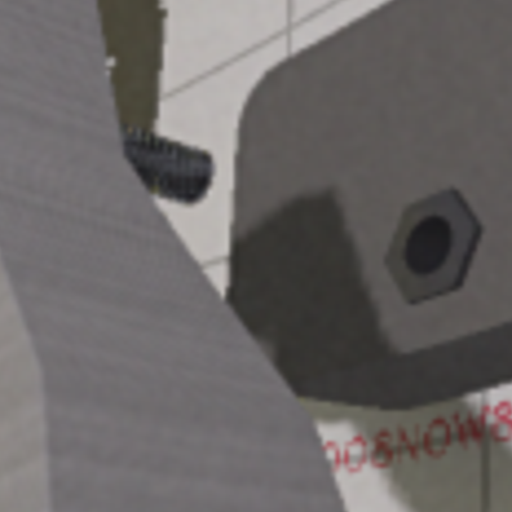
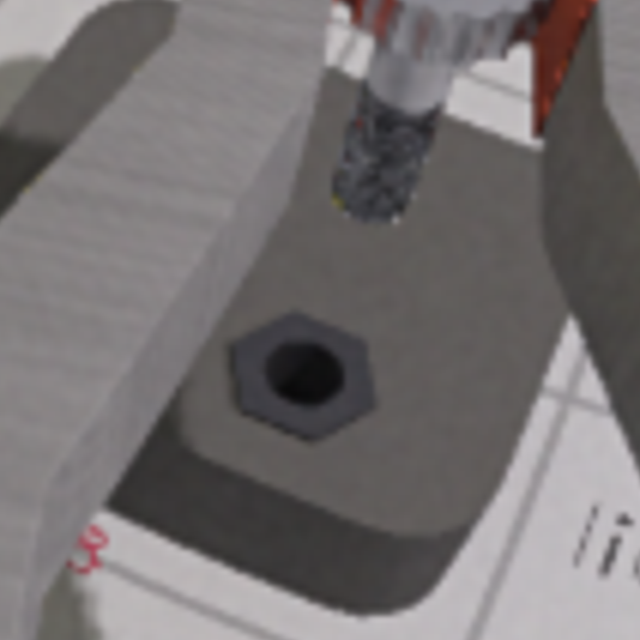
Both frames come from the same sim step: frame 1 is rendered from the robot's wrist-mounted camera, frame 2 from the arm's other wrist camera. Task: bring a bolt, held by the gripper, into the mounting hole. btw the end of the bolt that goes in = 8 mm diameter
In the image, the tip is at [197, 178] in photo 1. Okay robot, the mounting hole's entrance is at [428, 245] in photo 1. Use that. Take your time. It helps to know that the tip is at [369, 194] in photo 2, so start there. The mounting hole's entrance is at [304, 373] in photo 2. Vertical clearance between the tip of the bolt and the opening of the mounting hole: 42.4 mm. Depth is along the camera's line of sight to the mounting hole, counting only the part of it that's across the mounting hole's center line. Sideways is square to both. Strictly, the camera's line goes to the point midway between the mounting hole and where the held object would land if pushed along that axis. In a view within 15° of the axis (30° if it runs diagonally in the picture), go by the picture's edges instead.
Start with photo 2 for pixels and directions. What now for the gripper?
Move the bolt 0.05 cm left. Then guide it straight in.
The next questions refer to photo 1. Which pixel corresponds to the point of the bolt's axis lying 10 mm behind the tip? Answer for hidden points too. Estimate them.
[132, 158]
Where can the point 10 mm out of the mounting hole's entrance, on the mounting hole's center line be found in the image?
[378, 233]
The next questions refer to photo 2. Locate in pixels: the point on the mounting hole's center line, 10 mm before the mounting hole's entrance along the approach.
[316, 337]
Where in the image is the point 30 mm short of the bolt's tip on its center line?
[428, 17]
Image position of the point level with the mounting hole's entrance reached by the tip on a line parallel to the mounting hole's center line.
[309, 372]
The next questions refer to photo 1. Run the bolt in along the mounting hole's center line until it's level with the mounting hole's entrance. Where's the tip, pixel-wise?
[430, 242]
